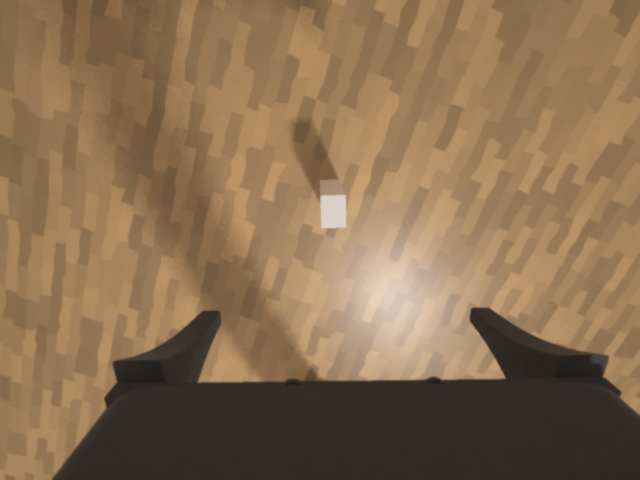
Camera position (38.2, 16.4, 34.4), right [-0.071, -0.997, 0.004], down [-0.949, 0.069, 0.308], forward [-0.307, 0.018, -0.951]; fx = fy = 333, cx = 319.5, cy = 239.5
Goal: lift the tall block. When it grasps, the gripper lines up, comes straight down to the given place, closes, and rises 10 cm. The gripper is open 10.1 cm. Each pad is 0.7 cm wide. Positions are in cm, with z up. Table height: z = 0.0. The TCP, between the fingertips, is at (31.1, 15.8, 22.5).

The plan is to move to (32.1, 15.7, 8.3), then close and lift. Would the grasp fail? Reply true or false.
false

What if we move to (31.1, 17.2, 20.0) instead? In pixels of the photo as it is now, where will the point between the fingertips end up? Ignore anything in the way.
(313, 289)

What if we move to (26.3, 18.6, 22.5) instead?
(289, 413)
